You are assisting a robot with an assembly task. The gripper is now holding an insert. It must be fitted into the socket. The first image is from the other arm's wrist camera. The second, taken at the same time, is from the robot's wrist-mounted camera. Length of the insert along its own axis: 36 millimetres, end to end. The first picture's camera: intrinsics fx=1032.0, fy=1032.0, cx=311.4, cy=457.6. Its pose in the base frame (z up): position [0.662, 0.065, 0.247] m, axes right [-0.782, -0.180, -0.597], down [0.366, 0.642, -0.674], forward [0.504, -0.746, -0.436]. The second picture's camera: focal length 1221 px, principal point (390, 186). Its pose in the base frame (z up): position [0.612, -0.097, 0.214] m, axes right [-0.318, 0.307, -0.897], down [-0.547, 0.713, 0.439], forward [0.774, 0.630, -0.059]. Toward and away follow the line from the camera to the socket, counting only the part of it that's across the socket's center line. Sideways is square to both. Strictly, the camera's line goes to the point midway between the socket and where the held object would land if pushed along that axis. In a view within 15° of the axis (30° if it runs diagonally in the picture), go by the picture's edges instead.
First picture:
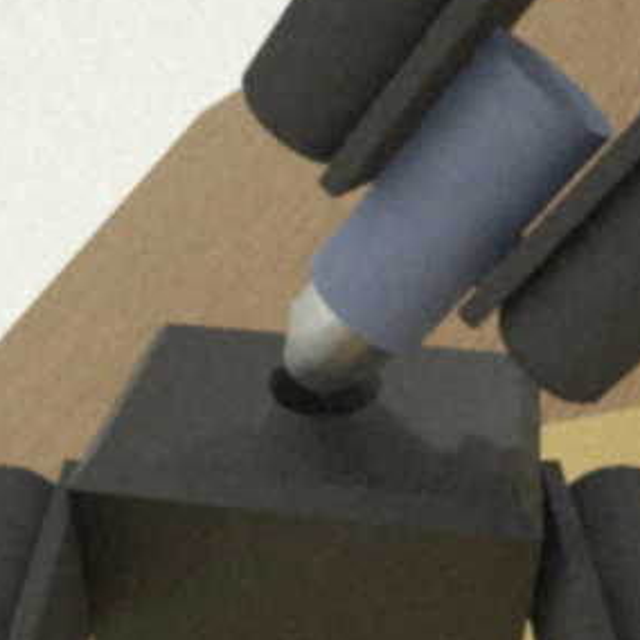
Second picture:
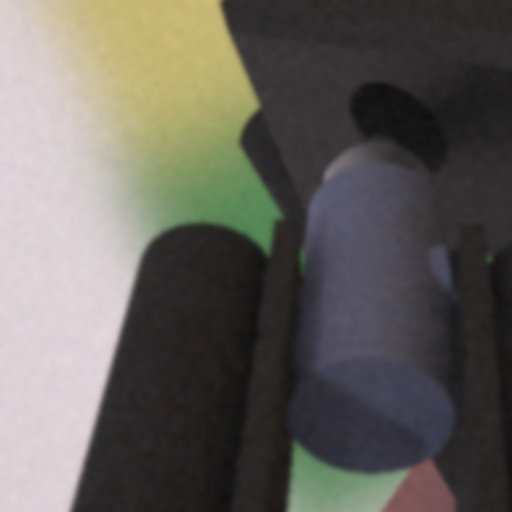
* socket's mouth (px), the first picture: (323, 384)
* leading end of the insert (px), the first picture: (308, 371)
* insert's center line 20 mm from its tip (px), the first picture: (431, 226)
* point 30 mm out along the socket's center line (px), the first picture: (326, 98)
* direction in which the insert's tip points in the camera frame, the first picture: [-0.57, 0.62, 0.54]
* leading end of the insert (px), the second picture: (378, 161)
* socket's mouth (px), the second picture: (397, 129)
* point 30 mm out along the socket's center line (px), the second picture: (216, 330)
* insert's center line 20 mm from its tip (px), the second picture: (374, 286)
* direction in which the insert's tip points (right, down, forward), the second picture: [0.01, -0.59, 0.81]
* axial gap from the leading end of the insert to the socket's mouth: 3 mm
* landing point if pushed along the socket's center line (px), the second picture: (394, 144)
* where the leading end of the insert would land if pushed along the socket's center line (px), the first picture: (308, 394)

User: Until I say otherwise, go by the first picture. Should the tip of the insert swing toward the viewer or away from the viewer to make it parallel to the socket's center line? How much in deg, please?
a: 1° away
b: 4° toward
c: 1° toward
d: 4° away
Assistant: b

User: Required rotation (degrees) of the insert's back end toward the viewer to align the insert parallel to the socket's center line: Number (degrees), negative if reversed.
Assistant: -4

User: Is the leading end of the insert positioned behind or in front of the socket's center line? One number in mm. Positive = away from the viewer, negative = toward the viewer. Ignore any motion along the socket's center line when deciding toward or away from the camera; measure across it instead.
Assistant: -2

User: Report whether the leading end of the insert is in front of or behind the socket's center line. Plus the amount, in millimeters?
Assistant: 2 mm in front

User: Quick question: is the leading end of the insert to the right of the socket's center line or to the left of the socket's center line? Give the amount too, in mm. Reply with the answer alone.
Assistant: 2 mm left

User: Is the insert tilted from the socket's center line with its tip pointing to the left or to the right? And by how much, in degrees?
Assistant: 35° left

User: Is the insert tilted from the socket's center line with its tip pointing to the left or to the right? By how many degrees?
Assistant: 35° left
